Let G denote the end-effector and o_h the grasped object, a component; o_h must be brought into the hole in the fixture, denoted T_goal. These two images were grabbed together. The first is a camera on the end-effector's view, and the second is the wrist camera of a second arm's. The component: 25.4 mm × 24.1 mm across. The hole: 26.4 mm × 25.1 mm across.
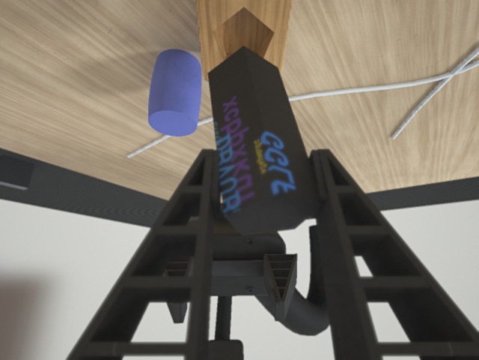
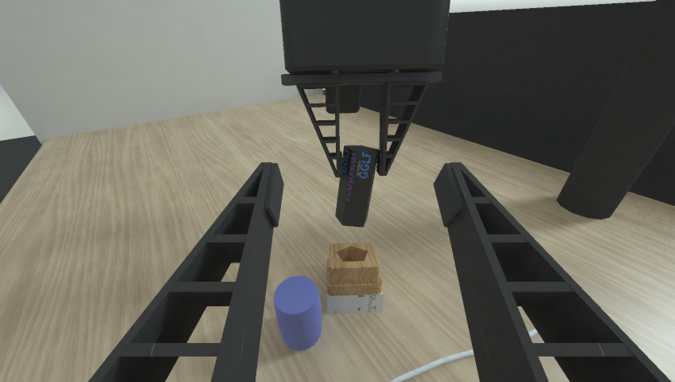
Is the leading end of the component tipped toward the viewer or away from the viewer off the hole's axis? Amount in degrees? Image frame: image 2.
5° away
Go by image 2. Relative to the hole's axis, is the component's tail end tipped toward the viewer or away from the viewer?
Toward
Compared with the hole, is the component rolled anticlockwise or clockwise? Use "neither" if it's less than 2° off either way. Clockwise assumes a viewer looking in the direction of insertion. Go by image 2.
neither
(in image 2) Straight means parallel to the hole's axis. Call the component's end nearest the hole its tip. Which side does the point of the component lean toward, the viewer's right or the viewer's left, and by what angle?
The viewer's left, 8°
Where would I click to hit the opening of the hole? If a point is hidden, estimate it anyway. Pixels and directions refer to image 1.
[243, 42]
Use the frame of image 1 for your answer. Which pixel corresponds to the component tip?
[242, 79]
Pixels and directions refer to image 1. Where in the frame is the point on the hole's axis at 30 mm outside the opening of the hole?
[243, 81]
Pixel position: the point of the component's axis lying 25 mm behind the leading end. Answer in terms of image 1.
[253, 130]
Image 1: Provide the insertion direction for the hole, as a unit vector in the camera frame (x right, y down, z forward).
[0.00, -0.79, 0.62]
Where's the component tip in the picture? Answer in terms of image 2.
[351, 219]
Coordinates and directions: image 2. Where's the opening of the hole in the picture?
[352, 254]
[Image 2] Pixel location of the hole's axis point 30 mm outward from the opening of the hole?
[352, 218]
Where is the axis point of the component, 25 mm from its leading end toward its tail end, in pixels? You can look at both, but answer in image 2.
[356, 189]
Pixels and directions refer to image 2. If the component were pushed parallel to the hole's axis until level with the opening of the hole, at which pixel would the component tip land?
[351, 254]
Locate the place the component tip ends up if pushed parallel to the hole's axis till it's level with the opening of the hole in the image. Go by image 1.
[242, 42]
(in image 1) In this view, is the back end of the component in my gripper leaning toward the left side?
No
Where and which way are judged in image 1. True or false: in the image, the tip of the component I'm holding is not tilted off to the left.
False
